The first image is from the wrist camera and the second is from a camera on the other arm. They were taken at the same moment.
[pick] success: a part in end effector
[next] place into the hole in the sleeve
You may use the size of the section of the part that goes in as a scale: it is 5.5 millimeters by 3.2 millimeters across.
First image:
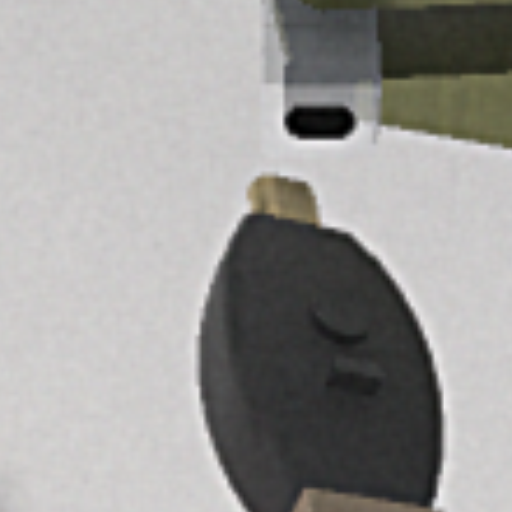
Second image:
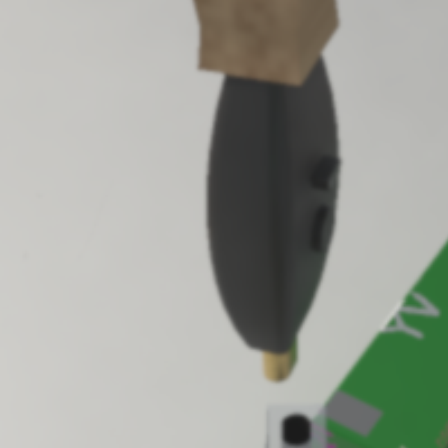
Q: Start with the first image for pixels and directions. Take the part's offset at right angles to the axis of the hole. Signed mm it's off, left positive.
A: 3 mm
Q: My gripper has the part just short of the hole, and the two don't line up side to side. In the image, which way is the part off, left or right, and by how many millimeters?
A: Left, 3 mm
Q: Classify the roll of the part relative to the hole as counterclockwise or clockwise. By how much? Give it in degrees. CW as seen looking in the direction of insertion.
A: 20° clockwise
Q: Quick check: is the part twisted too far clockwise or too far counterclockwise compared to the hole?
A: clockwise
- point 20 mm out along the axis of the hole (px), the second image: (292, 277)
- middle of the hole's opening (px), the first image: (320, 122)
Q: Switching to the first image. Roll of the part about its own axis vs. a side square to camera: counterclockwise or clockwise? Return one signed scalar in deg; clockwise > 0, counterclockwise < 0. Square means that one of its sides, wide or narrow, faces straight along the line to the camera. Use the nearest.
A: 30
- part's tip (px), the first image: (280, 192)
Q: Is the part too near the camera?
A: No
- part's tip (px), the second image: (280, 366)
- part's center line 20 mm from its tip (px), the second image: (275, 213)
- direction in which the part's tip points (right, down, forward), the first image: [-0.14, -0.79, 0.59]
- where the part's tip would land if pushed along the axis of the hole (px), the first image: (279, 138)
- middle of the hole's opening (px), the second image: (296, 429)
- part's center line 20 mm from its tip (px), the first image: (317, 374)
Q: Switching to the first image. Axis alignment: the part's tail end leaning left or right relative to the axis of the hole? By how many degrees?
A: 7° right
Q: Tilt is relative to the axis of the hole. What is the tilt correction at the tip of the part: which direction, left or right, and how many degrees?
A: Right, 7°
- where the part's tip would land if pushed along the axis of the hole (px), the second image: (282, 412)
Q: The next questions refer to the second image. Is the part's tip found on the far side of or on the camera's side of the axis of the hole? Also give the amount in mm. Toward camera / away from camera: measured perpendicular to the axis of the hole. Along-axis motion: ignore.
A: 3 mm to the far side
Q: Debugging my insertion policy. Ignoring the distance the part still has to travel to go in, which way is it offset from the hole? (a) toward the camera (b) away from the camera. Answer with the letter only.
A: b
